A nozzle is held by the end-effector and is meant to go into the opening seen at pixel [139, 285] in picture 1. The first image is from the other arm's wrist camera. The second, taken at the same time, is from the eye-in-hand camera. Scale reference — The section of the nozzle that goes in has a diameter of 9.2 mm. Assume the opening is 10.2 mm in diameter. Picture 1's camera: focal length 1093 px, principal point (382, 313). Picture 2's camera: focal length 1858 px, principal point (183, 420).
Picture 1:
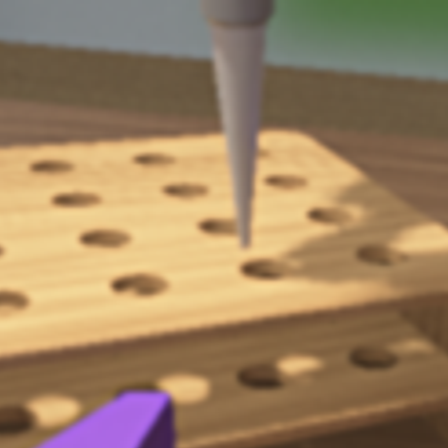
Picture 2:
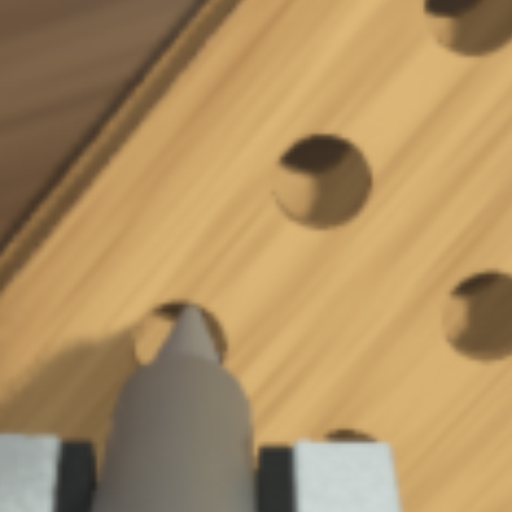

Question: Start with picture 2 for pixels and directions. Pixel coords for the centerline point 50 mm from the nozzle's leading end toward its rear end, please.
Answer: (179, 451)

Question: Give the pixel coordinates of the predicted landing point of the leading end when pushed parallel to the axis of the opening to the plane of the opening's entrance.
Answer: (191, 295)

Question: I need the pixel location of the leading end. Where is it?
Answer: (191, 313)

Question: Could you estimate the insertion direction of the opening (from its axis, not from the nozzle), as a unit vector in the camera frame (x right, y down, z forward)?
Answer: [0.01, -0.38, 0.93]

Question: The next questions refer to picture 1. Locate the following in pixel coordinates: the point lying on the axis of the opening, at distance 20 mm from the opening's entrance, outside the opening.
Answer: (137, 174)

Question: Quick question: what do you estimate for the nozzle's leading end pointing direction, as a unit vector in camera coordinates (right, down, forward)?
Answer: [-0.04, 0.86, 0.51]

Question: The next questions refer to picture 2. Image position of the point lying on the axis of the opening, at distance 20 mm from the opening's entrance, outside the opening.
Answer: (335, 236)

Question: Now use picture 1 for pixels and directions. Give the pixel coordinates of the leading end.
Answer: (245, 247)

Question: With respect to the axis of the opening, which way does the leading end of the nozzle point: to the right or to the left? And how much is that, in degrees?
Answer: Right, 3°

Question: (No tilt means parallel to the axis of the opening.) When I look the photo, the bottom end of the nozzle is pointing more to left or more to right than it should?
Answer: right

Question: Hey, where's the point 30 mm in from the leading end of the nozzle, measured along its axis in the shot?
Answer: (240, 83)

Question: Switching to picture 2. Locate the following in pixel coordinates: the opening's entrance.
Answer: (322, 182)

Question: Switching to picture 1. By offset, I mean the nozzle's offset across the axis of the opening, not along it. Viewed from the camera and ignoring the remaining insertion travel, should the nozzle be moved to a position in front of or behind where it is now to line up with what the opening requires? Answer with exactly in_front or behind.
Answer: in_front

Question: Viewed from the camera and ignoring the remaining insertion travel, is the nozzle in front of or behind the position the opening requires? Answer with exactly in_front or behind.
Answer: behind

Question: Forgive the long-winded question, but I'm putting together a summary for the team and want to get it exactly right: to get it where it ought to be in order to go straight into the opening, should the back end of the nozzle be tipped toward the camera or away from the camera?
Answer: Away

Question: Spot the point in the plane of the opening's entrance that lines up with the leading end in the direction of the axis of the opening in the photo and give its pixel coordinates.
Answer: (244, 278)

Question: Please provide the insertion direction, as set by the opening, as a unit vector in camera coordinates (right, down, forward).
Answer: [-0.07, 0.91, 0.41]

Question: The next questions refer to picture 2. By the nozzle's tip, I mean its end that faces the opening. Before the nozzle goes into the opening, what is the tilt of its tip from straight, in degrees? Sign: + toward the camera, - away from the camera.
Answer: -7°

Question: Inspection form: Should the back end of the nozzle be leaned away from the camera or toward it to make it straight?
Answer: The back end should be leaned 7° away from the camera.
